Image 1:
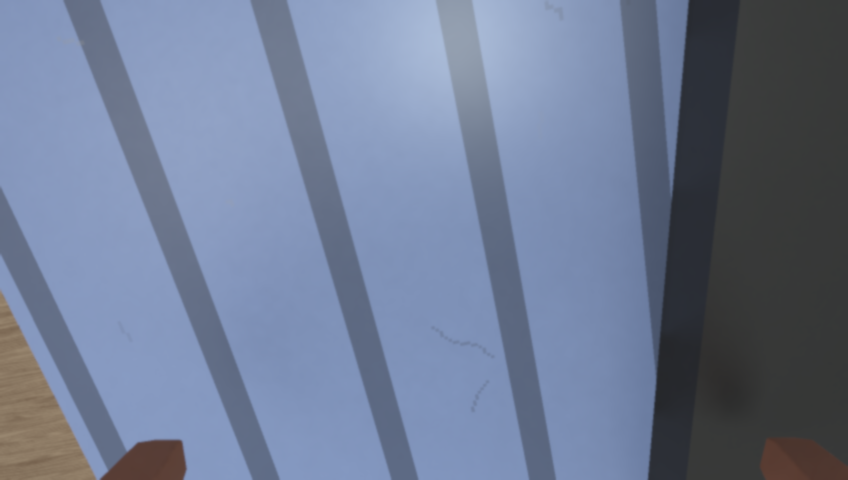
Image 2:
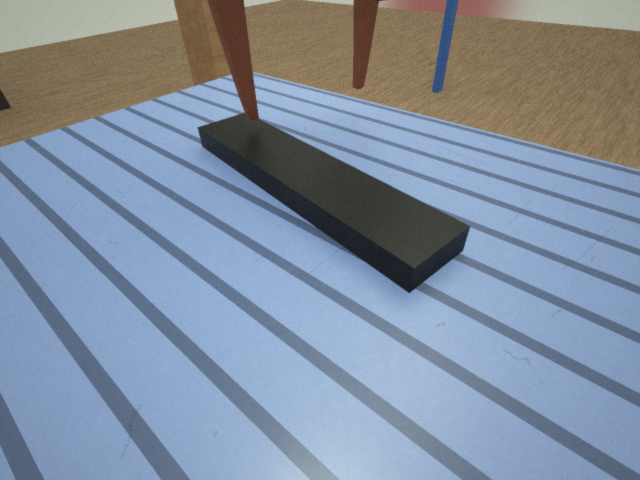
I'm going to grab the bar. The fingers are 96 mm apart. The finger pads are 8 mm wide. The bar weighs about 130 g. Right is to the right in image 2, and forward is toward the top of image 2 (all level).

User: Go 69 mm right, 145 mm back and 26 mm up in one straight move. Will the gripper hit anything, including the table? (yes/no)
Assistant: no
